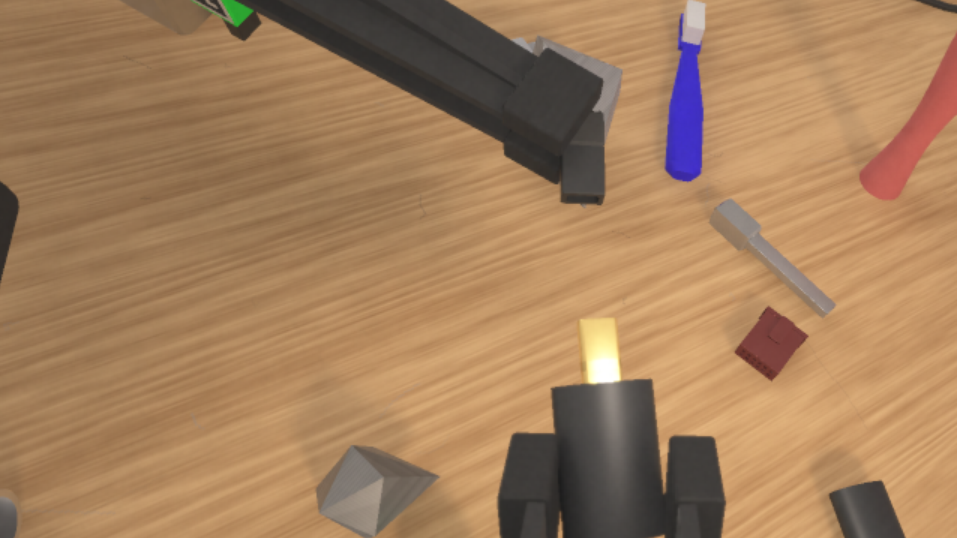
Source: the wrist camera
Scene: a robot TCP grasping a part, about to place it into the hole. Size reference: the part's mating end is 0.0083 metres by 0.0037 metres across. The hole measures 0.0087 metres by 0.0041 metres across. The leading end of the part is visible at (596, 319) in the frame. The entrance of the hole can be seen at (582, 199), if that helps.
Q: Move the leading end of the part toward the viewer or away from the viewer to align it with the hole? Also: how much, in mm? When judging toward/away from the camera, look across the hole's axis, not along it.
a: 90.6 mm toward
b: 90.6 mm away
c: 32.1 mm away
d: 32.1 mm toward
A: c

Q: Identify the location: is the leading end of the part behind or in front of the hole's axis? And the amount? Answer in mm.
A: In front, 32.1 mm

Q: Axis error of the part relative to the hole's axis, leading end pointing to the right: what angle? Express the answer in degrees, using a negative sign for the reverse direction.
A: -4

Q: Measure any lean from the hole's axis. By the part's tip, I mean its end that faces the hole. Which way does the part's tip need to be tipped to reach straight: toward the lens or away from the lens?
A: Away from the lens, by 8°.

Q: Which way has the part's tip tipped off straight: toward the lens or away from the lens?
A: Toward the lens, by 8°.

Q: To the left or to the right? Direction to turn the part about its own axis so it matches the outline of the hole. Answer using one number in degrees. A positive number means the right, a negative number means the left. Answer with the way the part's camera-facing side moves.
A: -6

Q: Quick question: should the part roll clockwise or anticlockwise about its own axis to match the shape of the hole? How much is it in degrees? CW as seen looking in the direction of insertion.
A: Anticlockwise, 6°

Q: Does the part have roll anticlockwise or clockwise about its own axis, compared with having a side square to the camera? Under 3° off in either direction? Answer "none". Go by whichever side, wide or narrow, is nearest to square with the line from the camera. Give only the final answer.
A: Clockwise

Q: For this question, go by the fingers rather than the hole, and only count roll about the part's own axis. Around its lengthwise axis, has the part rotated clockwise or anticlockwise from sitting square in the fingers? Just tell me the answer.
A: Clockwise
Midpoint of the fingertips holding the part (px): (612, 477)
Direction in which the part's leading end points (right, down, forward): [-0.10, -0.98, 0.14]

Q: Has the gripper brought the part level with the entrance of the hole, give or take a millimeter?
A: No
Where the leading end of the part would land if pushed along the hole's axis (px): (594, 136)
